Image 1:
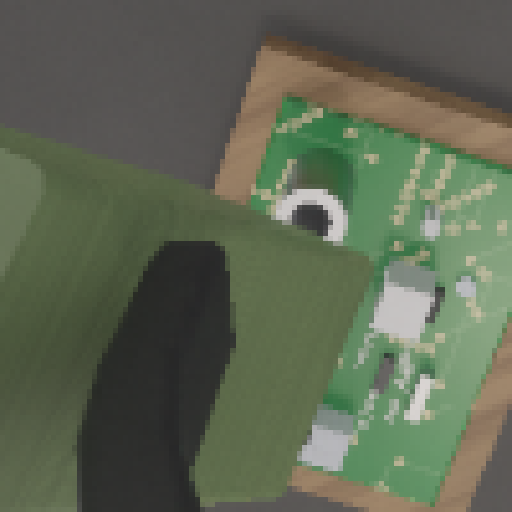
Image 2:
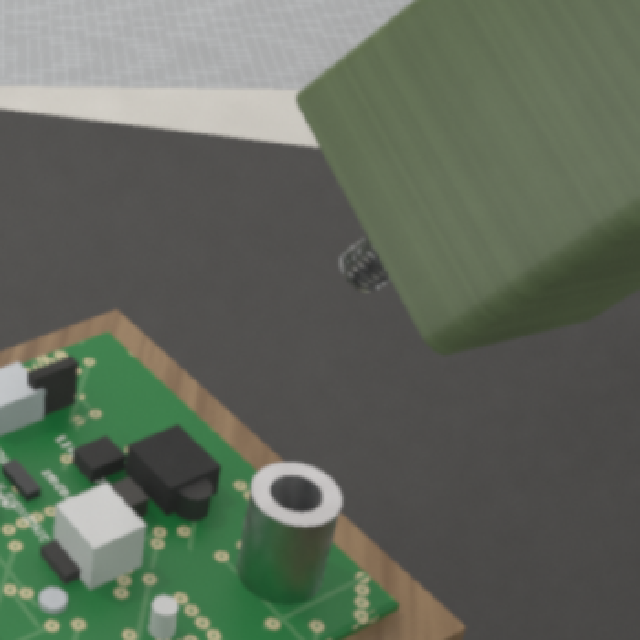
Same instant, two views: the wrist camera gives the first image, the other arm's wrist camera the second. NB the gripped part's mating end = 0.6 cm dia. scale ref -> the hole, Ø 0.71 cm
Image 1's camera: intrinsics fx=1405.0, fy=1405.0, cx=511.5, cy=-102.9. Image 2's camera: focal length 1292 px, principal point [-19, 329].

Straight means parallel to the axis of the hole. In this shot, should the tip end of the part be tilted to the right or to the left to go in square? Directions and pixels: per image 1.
It should be tilted to the left.

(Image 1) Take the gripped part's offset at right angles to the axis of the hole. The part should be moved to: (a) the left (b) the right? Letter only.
b

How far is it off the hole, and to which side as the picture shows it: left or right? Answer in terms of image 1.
3.9 mm to the left

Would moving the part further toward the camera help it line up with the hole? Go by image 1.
Yes

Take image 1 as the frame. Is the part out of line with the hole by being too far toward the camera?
No

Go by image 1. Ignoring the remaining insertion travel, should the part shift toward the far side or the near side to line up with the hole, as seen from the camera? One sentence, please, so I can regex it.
It should shift toward the near side.

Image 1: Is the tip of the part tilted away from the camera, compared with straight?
Yes
